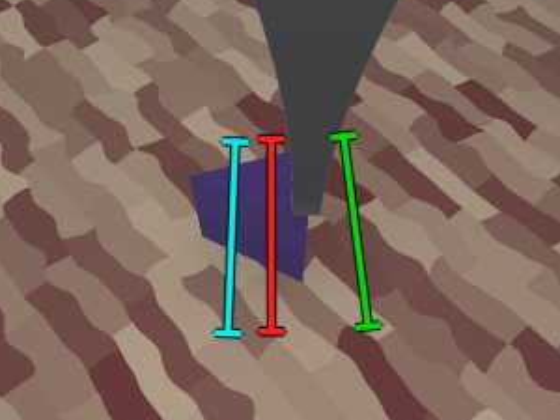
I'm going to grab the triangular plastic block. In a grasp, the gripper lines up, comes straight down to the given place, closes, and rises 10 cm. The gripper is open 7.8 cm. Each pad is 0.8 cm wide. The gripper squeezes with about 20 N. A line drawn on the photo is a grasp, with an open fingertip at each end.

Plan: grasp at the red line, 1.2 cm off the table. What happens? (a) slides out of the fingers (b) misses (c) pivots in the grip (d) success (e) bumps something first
d
